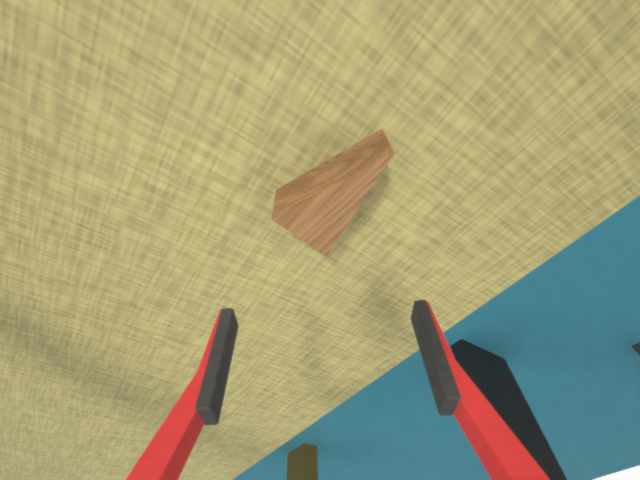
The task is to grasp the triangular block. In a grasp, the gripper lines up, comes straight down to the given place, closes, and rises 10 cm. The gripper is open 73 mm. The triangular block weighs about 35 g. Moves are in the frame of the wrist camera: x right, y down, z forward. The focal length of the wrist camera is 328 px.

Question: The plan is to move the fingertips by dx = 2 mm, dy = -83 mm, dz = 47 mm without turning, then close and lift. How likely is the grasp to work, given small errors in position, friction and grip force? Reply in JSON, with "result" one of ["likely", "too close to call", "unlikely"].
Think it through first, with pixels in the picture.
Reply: Open fingertips: [261, 148] and [391, 143]
Their height above the table: 17 mm
Way in: clear.
The fingers overlap it by 18 mm from their tips.
Width at the pads: 13 mm
Once gripped, the pads press on it about 15° from head-on.
Weight: about 35 g
Center of mass: [326, 197], 44 mm horizontally from the middle of where it's gripped
The pads can hold that.
Answer: {"result": "likely"}

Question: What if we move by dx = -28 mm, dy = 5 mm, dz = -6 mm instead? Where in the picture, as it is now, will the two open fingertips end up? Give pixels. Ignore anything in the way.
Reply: [162, 333] and [346, 326]

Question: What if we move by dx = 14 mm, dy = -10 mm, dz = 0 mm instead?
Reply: [270, 293] and [446, 286]

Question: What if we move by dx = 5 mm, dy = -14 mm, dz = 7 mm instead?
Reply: [252, 281] and [419, 274]

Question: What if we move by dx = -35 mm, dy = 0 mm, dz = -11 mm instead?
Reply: [136, 323] and [327, 315]

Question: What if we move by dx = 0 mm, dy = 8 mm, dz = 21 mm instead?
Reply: [247, 322] and [399, 316]

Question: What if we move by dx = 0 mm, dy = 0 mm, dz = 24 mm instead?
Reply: [248, 305] and [398, 299]

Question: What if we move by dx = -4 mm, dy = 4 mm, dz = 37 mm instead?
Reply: [246, 307] and [384, 301]
